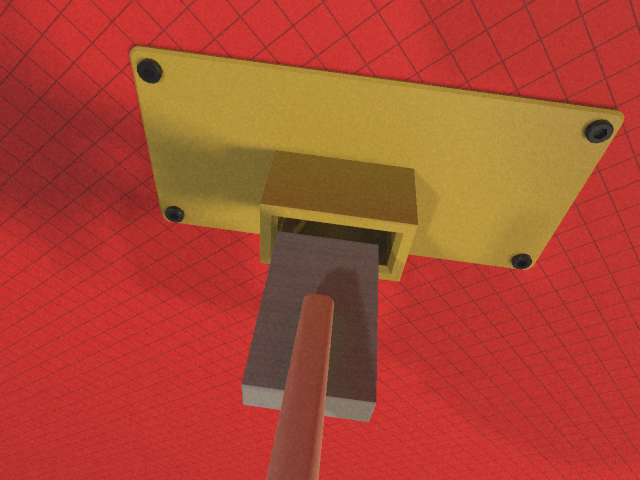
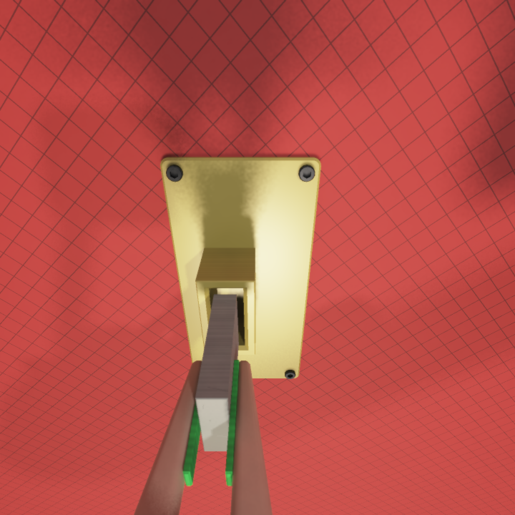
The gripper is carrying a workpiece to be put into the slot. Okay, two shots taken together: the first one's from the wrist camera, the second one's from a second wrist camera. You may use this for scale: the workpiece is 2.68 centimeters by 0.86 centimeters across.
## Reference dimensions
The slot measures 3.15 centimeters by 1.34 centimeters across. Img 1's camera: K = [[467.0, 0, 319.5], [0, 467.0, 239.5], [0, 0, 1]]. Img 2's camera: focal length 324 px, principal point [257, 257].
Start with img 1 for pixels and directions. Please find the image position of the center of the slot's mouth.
[333, 246]
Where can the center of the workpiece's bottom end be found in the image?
[326, 248]
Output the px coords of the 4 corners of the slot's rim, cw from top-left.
[277, 220], [396, 236], [386, 270], [275, 254]
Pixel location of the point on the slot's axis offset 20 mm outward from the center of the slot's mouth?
[327, 305]
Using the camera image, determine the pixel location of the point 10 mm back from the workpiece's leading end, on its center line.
[323, 276]
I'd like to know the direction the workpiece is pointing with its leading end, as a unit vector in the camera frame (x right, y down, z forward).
[0.10, -0.70, 0.71]
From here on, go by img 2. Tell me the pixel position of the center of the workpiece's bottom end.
[227, 319]
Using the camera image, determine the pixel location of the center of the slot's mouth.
[227, 321]
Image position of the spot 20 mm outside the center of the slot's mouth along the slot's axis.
[223, 360]
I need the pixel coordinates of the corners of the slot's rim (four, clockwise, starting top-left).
[208, 290], [243, 290], [244, 348], [214, 348]
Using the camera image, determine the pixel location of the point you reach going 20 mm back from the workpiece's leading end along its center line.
[222, 359]
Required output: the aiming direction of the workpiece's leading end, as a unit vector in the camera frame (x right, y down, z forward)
[0.00, -0.53, 0.85]
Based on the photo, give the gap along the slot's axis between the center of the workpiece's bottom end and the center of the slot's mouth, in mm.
1.2
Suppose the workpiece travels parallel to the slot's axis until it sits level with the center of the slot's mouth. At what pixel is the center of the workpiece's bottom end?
[227, 317]
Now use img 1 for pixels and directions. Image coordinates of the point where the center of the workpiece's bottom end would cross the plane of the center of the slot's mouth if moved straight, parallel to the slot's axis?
[327, 245]
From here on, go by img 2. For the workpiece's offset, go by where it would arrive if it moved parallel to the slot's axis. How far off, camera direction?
1.9 mm too close to the camera.
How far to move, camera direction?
1.9 mm away from the camera.
